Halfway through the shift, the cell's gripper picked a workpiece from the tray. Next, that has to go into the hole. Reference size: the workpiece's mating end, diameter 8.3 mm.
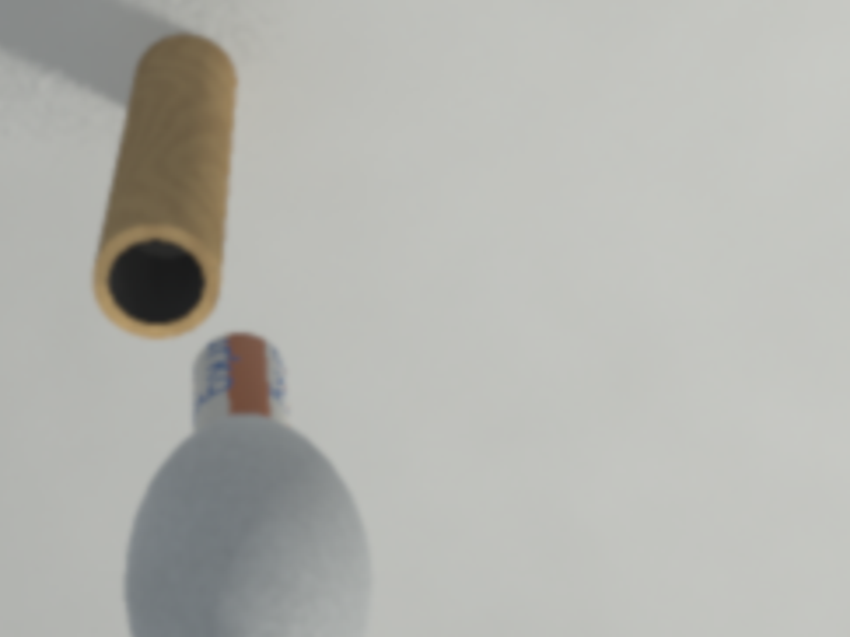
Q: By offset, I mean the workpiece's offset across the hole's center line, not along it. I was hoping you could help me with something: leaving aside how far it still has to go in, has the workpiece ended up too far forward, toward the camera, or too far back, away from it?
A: back

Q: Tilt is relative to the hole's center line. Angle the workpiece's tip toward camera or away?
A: away

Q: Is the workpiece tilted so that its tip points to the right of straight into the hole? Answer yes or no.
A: no

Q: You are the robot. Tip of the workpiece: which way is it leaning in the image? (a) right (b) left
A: b

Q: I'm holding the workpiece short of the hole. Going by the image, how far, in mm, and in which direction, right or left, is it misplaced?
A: 8.4 mm, right
